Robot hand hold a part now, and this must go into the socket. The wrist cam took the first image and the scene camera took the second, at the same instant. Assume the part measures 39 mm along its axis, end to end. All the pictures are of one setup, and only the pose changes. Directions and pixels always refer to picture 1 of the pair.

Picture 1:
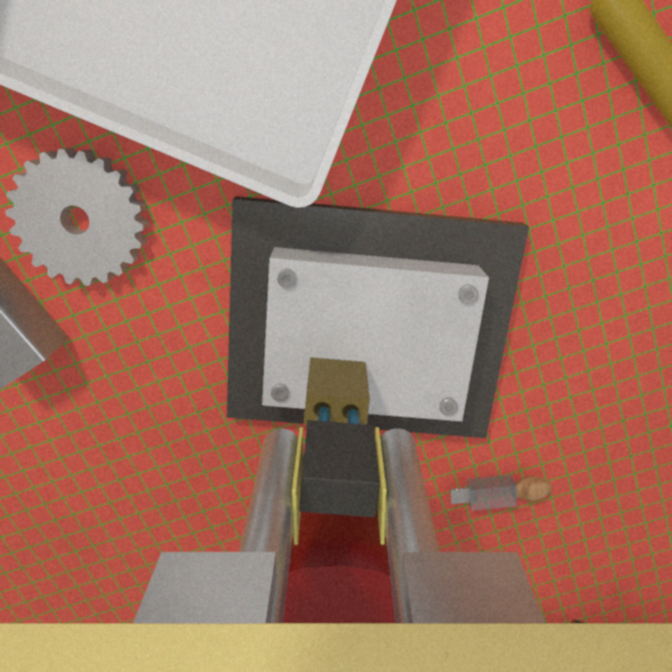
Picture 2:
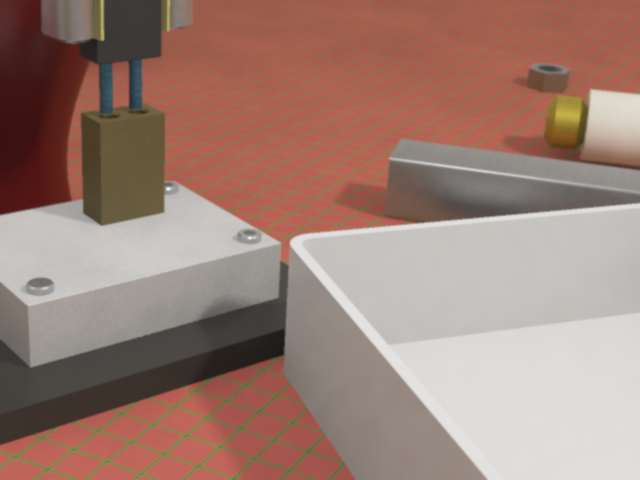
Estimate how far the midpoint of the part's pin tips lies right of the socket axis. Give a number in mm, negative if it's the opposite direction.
0.7
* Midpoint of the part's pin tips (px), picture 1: [338, 413]
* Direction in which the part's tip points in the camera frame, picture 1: [0.00, -0.37, 0.93]
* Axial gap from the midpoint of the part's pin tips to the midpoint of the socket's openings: 0.9 mm

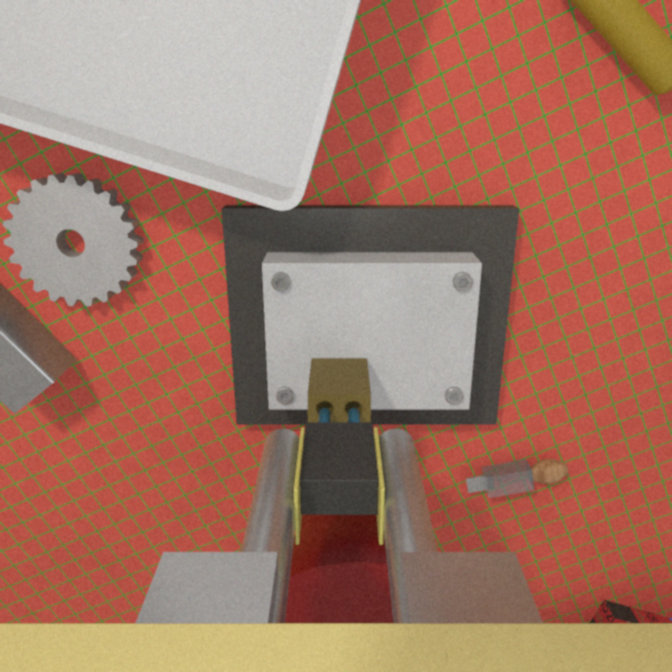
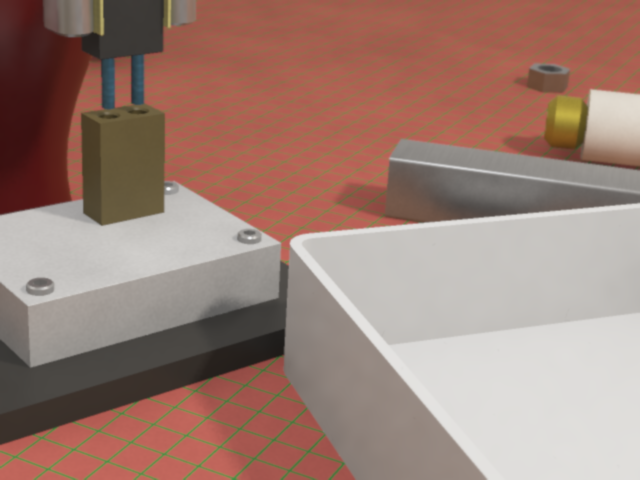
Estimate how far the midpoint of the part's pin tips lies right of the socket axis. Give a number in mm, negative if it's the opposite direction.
0.0
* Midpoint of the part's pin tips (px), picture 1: [339, 413]
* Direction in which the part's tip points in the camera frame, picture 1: [0.00, -0.36, 0.93]
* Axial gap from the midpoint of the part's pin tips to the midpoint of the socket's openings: 2.0 mm
